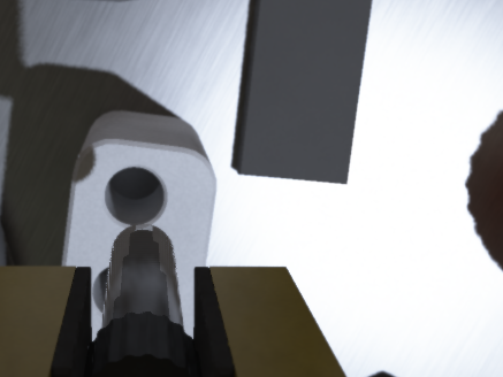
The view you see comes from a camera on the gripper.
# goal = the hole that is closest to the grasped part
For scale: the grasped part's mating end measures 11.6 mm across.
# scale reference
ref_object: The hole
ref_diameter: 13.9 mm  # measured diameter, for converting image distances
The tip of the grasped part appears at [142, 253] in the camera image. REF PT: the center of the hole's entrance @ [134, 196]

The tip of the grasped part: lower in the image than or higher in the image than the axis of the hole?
Lower

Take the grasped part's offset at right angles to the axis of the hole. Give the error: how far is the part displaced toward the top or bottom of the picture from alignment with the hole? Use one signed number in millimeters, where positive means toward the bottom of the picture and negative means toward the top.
+1.4 mm

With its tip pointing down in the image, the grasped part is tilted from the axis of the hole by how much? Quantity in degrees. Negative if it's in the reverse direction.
0

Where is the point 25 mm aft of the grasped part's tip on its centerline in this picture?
[142, 300]

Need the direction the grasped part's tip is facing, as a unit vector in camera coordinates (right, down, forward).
[0.00, -0.14, 0.99]

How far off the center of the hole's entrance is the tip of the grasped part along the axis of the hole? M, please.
Can't tell exactly when looking along the axis: roughly 0.0270 to 0.0480 m. A side view would settle it.

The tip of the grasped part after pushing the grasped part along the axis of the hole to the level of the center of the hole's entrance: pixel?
[142, 202]
